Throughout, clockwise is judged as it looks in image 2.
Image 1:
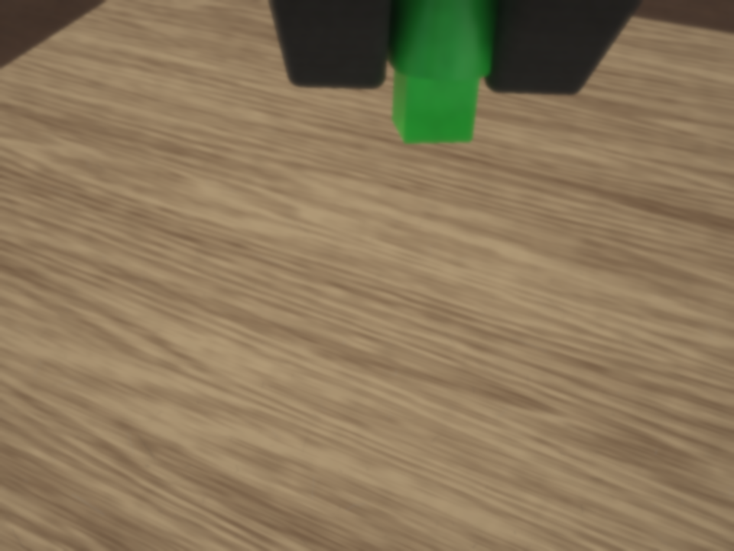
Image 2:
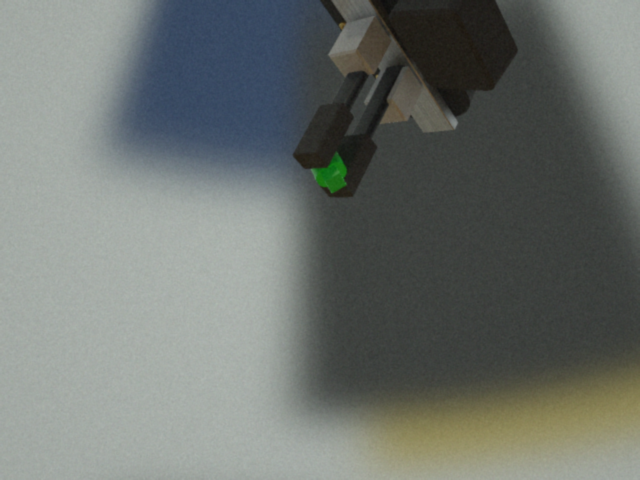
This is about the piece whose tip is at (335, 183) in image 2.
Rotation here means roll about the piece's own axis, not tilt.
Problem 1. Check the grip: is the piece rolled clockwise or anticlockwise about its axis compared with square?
clockwise
